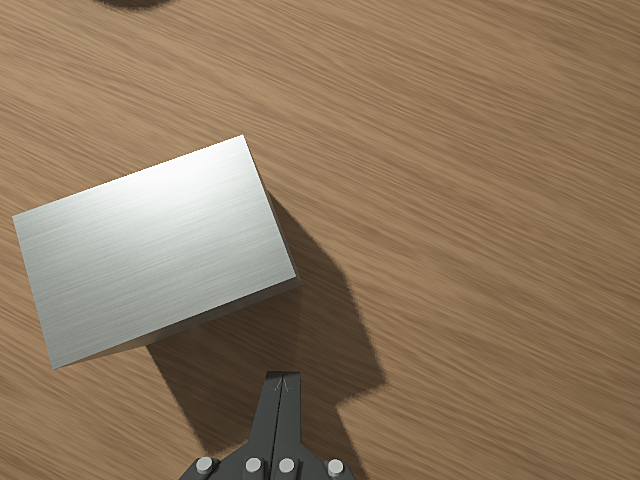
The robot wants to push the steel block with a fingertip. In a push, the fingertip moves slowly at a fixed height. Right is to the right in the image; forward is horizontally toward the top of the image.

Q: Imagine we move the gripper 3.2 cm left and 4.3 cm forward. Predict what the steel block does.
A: It slides along with almost no turn.
